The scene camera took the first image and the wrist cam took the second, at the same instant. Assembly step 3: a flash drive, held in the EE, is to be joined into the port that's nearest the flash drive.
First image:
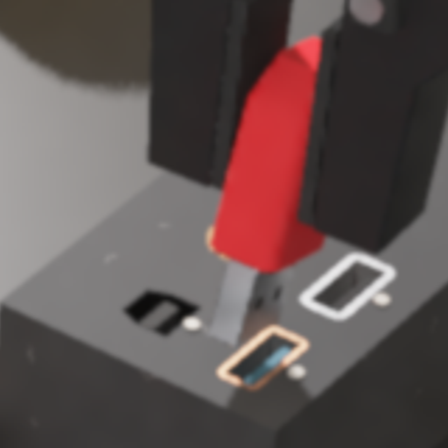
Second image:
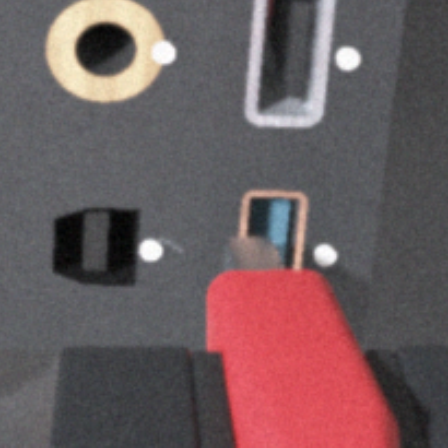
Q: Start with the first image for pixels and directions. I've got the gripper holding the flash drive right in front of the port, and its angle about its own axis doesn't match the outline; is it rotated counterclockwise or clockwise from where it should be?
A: It's rotated 2° counterclockwise from where it should be.

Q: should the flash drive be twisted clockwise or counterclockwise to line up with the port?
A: clockwise

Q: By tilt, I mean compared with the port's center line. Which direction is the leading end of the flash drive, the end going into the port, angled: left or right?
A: left

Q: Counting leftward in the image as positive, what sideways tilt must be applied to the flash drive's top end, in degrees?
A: 7°

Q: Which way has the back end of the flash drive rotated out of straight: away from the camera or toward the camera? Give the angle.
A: Away from the camera, 13°

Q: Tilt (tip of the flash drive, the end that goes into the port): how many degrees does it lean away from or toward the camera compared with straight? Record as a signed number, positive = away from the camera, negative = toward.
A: -13°

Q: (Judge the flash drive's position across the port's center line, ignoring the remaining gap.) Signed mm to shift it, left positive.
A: -3 mm

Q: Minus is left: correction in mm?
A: 3 mm

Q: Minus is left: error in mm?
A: -3 mm
